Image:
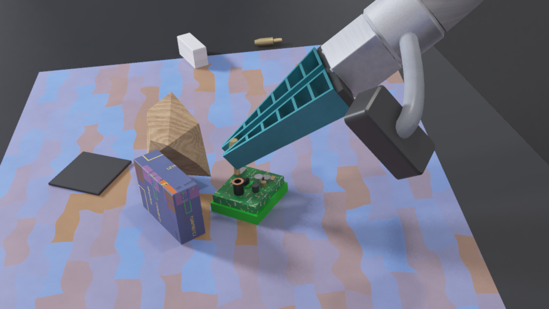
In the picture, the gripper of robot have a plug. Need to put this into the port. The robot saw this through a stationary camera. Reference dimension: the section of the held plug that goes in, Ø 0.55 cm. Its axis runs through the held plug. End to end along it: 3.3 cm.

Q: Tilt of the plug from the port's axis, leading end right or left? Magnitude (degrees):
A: left, 1°

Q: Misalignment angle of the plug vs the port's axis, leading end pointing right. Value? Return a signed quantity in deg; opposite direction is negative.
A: -1
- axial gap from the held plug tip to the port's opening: 5 mm
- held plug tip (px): (237, 173)
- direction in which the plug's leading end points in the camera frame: [0.06, 0.83, 0.55]
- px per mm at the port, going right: 1.2

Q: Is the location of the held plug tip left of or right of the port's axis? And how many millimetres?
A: 0 mm

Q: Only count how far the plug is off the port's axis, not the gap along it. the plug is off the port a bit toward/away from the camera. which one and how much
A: away, 4 mm

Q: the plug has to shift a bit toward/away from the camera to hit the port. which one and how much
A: toward, 4 mm
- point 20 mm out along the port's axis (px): (235, 161)
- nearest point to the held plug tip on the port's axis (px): (237, 176)
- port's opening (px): (237, 181)
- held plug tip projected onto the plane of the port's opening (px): (237, 178)
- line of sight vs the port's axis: 55°
